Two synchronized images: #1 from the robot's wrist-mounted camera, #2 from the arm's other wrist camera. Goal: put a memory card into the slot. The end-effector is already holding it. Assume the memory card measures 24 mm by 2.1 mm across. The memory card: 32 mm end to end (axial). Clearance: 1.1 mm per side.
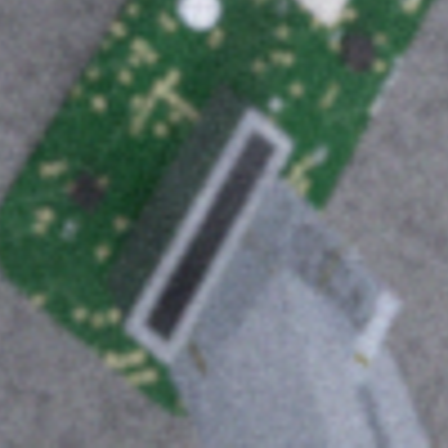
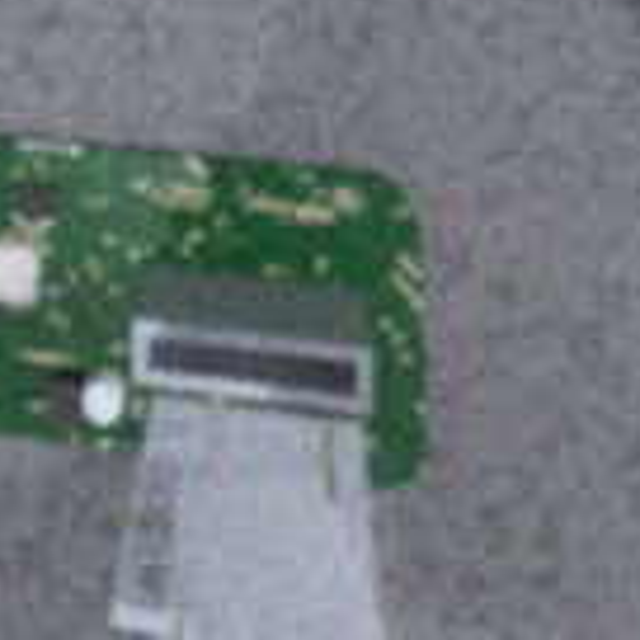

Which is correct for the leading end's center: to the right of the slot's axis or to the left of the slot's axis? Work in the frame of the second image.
right
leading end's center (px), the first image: [231, 275]
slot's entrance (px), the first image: [212, 233]
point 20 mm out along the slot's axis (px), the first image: [261, 304]
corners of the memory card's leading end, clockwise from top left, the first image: [276, 174], [290, 185], [183, 383], [169, 371]
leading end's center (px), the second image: [256, 418]
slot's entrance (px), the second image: [250, 366]
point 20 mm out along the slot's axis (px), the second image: [243, 473]
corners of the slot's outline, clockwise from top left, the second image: [146, 334], [357, 361], [358, 398], [146, 370]
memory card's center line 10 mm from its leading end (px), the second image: [252, 475]
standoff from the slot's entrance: 10.3 mm
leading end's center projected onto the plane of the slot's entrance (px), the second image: [258, 366]
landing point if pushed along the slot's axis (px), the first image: [208, 240]
